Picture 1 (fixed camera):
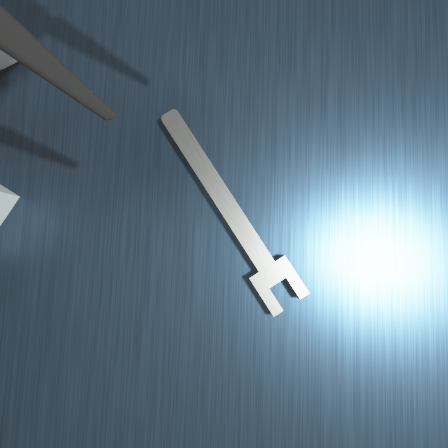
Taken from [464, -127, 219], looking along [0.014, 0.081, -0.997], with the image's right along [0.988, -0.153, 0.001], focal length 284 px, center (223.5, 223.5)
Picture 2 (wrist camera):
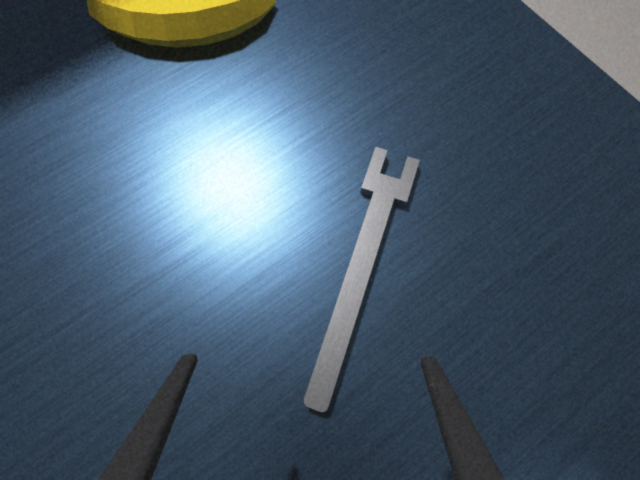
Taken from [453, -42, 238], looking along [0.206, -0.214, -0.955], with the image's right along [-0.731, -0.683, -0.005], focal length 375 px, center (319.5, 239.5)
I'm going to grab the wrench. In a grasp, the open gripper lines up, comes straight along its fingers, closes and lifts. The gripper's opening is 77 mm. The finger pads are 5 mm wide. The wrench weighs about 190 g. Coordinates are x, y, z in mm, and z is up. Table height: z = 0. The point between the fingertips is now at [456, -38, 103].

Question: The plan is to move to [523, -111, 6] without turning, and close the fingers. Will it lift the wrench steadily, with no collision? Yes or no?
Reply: No

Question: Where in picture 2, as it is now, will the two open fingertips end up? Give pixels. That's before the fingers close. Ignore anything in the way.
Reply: [258, 202] and [373, 203]

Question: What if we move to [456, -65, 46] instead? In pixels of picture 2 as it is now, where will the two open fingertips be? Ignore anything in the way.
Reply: [273, 317] and [425, 318]

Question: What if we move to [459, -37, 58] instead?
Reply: [222, 353] and [389, 355]

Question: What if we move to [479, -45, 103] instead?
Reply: [169, 298] and [382, 300]

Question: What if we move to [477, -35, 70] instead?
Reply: [182, 328] and [358, 330]

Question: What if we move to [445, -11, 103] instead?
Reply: [156, 444] and [394, 447]

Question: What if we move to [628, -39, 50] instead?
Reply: [29, 141] and [162, 142]

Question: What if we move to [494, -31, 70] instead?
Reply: [152, 308] and [325, 309]

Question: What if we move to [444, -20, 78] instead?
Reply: [201, 414] and [398, 416]
